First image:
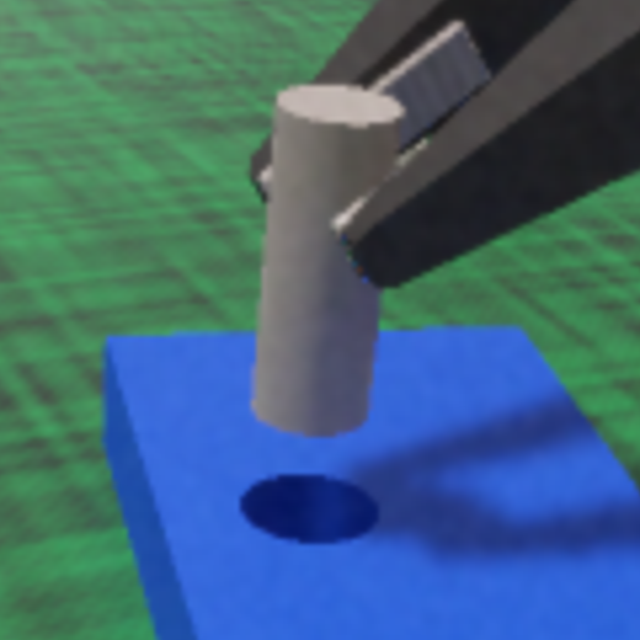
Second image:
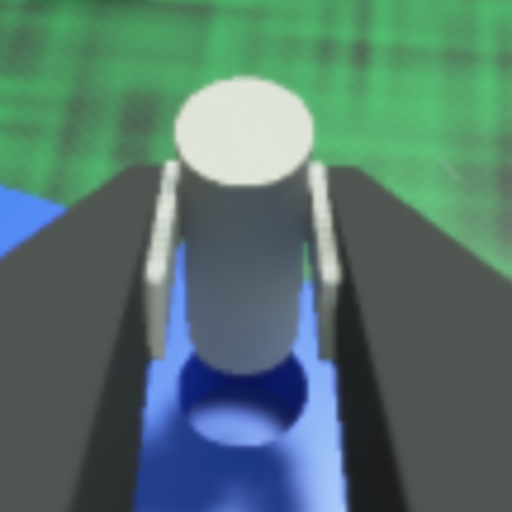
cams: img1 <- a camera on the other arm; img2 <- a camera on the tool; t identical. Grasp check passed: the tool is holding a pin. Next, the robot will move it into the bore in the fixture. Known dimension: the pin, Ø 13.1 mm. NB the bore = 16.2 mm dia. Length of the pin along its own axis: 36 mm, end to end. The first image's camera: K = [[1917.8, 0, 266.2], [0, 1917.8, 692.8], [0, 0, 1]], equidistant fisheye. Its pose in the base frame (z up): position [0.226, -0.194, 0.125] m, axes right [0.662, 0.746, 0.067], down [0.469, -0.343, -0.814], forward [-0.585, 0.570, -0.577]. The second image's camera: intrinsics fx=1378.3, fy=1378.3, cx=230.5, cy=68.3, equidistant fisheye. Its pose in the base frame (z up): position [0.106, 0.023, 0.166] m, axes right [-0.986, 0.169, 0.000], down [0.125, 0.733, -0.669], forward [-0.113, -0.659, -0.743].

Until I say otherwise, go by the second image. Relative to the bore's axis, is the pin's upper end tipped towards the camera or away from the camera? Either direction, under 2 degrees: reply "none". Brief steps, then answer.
If it were straight, the pin would be seen about 31° from end-on
It's seen about 31° from end-on
Its upper end leans 31 - 31 = 0°
Answer: none
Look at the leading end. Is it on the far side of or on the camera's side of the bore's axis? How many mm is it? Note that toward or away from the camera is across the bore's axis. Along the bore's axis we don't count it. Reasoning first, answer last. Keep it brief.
The second image: leading end at [242, 324], bore at [242, 387]
The first image: leading end at [310, 409], bore at [309, 507]
Let g be the gap along the axis, d the offset away from the second image's camera, and s the offset to the right in the second image
s ≈ -0.1 mm
In the second image it looks 7.3 mm out along the axis: 0.48 g + 0.88 d = 7.3
In the first image it looks 11.0 mm out along the axis: 0.87 g - 0.28 d + 0.41 s = 11.0
Solving: g = 13.1 mm, d = 1.2 mm
Answer: Far side, 1.2 mm
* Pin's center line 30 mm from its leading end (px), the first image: [334, 156]
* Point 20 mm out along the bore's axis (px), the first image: [323, 351]
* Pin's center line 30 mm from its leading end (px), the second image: [244, 167]
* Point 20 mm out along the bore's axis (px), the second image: [244, 301]
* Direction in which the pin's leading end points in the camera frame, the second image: [0.00, 0.66, 0.75]
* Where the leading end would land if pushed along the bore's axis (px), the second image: [242, 379]
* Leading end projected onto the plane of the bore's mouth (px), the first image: [301, 510]
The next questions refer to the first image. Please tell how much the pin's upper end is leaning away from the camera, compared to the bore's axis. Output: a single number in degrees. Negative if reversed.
0
